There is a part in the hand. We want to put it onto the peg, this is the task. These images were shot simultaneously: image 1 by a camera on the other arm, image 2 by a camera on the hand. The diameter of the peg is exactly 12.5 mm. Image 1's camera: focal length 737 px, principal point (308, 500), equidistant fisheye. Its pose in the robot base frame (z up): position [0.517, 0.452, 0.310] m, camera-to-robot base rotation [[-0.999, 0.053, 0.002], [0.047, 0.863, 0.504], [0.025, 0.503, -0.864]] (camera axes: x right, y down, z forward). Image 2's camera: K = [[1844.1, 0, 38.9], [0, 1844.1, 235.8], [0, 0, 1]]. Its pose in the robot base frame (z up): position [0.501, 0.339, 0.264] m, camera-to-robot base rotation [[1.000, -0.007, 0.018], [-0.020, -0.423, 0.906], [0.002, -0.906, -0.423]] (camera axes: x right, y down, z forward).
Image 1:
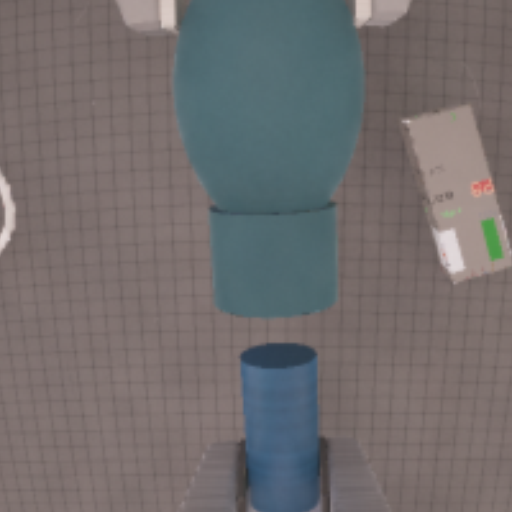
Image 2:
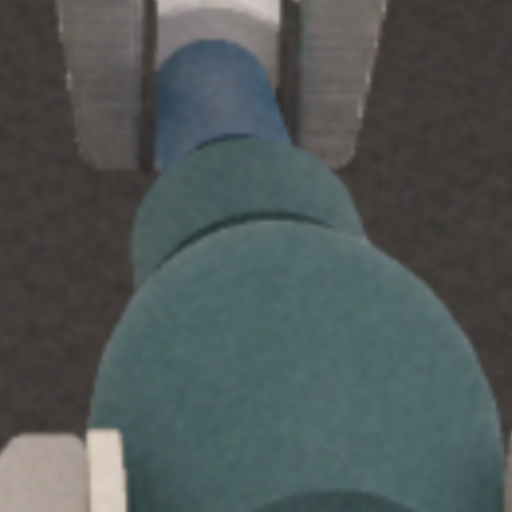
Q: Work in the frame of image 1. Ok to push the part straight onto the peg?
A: Yes. It's lined up and straight, so guide it straight on.
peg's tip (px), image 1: (278, 354)
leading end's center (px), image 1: (275, 301)
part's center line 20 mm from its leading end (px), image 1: (271, 175)
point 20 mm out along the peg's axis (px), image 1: (273, 233)
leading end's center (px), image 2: (245, 242)
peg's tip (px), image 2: (234, 198)
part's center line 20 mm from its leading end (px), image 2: (269, 352)
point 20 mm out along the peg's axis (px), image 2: (258, 296)
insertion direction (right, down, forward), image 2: [0.00, -0.41, 0.91]
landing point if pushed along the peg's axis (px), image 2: (235, 201)
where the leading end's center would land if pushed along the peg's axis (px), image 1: (278, 354)
